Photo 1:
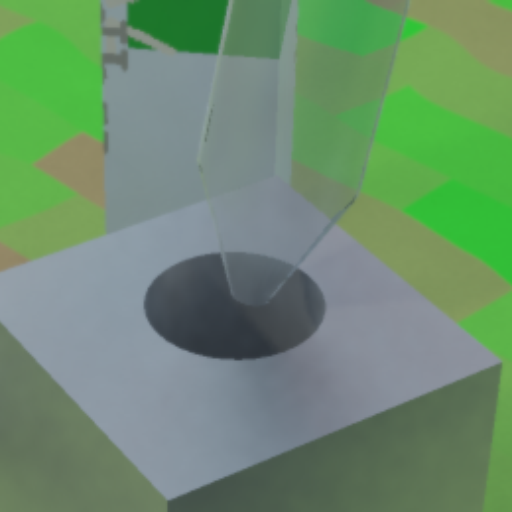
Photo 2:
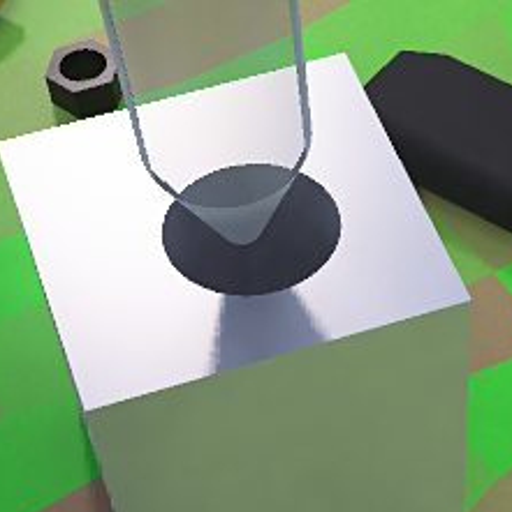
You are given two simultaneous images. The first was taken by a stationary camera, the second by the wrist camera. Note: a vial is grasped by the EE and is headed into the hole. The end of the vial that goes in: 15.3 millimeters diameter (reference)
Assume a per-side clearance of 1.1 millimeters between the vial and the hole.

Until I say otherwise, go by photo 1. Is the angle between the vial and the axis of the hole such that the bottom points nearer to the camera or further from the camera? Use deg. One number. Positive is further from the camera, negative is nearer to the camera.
-3
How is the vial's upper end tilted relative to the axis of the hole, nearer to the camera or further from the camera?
further
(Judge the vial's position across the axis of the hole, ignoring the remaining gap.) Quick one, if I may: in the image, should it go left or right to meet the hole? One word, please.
left
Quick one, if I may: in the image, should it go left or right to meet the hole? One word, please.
left
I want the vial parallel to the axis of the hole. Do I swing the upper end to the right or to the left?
left
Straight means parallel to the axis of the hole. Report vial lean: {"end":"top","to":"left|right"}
{"end":"top","to":"right"}
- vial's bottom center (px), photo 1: (250, 294)
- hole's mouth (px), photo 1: (234, 304)
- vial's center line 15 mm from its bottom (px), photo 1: (281, 159)
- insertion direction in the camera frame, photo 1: [0.00, 0.76, 0.66]
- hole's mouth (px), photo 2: (251, 227)
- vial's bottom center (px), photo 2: (242, 227)
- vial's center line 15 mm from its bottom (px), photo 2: (223, 125)
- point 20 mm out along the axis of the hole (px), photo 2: (228, 58)
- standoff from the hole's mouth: 1.4 mm
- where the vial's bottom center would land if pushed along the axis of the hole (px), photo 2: (243, 238)
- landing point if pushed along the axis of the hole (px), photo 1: (249, 306)
